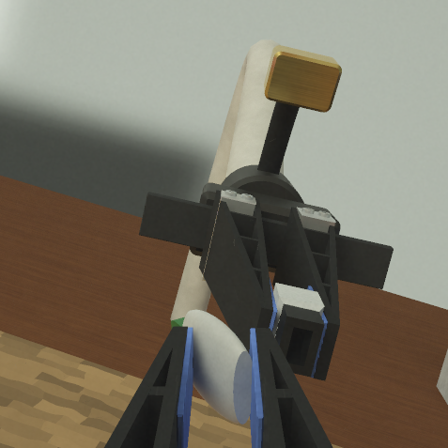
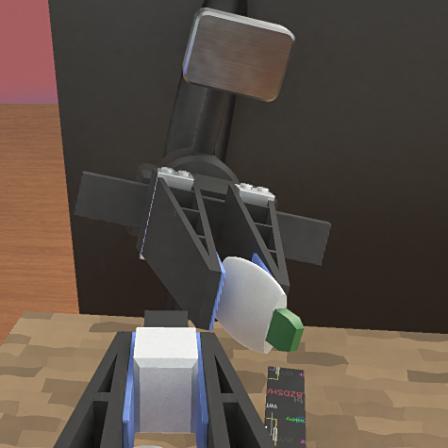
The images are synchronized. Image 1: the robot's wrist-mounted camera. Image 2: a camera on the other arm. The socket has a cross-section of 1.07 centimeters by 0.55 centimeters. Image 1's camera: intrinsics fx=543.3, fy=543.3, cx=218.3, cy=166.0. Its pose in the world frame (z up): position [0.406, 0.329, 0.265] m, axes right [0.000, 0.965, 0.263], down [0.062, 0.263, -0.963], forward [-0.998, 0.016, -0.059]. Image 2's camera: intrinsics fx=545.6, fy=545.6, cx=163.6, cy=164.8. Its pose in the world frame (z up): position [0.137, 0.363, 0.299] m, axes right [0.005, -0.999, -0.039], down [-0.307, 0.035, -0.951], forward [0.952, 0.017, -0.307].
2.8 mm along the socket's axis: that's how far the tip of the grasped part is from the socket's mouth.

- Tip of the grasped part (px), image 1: (176, 330)
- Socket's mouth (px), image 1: (298, 346)
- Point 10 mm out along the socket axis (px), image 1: (303, 364)
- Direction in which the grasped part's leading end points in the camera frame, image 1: [-0.54, -0.15, 0.83]
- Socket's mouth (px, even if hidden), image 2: (165, 338)
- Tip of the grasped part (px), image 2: (296, 340)
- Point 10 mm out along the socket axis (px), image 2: (166, 318)
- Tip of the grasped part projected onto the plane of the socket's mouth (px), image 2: (299, 346)
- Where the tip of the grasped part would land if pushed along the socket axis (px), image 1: (177, 326)

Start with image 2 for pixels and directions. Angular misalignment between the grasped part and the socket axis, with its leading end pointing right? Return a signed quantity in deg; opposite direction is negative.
+31.1

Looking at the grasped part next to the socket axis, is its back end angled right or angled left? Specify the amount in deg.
Left, 31.1°

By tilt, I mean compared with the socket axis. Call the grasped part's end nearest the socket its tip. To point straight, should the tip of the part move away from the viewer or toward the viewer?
toward

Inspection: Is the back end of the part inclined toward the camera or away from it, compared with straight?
The back end is inclined 12.8° toward the camera.

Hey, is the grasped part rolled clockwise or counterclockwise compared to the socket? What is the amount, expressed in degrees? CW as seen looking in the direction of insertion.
Counterclockwise, 14.2°

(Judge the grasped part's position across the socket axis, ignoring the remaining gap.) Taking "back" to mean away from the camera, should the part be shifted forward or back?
forward

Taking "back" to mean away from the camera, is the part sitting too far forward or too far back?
too far back

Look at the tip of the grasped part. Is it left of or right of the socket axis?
Right

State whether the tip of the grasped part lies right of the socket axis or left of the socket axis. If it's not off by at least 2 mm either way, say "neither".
Right
